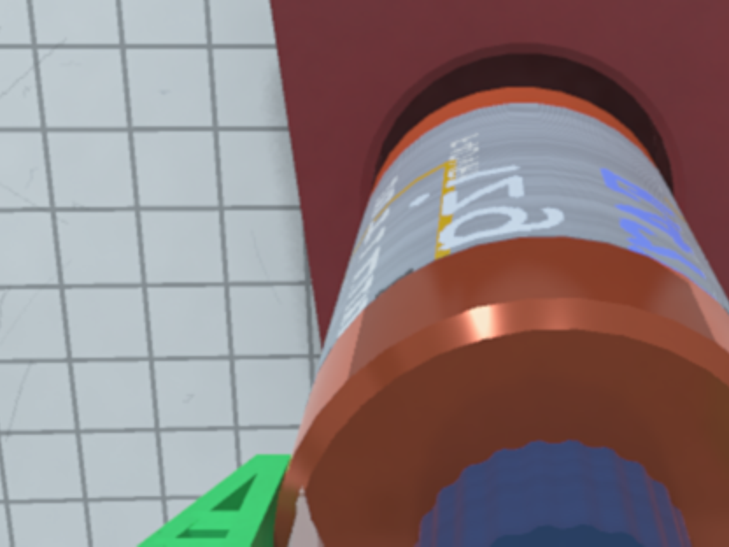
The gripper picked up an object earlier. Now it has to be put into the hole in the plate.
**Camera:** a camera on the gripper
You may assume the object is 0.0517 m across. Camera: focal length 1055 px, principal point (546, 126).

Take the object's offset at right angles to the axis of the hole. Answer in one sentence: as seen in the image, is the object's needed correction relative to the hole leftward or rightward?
Its needed correction is rightward.

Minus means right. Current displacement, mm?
1.5 mm
